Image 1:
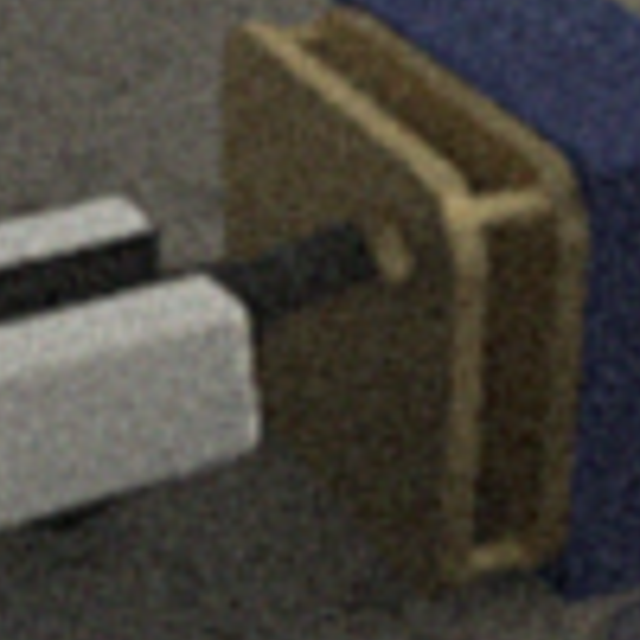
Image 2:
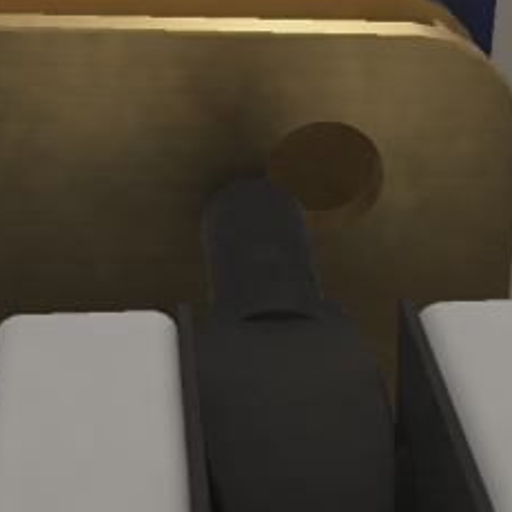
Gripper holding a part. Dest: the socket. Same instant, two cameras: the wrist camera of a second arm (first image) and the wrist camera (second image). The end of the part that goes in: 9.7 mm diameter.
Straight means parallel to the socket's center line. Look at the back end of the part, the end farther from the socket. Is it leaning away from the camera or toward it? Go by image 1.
Away
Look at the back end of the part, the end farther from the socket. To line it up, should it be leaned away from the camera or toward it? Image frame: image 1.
Toward it
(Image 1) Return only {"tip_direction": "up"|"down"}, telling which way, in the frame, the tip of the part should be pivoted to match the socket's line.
{"tip_direction": "down"}
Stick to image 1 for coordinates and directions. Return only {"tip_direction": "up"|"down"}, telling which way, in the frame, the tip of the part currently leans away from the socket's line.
{"tip_direction": "up"}
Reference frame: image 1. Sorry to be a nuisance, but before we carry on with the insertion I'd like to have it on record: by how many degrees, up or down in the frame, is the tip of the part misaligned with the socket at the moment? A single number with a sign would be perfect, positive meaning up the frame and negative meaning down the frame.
+10°
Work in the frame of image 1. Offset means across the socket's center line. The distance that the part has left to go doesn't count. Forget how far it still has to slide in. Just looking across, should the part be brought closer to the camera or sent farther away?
closer
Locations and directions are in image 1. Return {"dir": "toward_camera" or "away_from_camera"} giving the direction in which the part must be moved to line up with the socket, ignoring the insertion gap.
{"dir": "toward_camera"}
